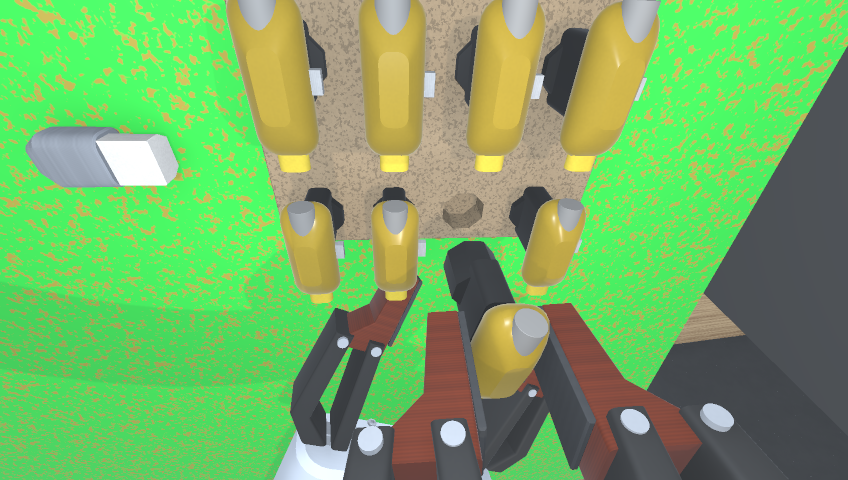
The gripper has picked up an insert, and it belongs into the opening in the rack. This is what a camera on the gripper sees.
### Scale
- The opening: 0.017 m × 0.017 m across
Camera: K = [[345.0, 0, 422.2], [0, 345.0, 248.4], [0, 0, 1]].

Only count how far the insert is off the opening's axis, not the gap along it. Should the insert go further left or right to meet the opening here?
right
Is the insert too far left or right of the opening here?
left
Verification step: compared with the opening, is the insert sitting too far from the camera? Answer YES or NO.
NO
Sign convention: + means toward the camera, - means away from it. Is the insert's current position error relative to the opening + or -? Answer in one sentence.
The error is +.
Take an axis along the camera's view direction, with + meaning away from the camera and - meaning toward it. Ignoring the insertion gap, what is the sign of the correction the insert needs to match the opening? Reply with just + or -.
+
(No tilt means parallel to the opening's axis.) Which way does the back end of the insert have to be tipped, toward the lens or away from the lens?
Toward the lens
